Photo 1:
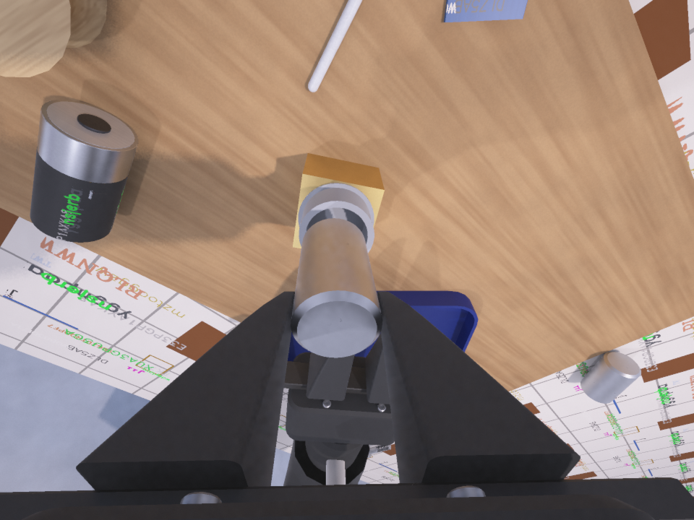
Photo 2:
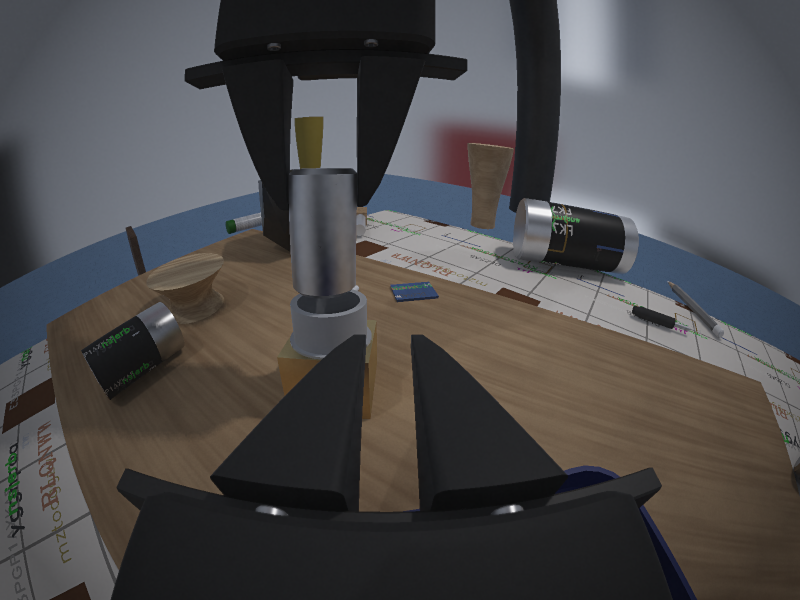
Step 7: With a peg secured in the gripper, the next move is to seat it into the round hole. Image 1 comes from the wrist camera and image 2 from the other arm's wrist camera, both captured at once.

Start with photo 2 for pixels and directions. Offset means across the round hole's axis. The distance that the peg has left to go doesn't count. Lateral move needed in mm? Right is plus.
1.3 mm

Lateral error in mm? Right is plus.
-1.3 mm
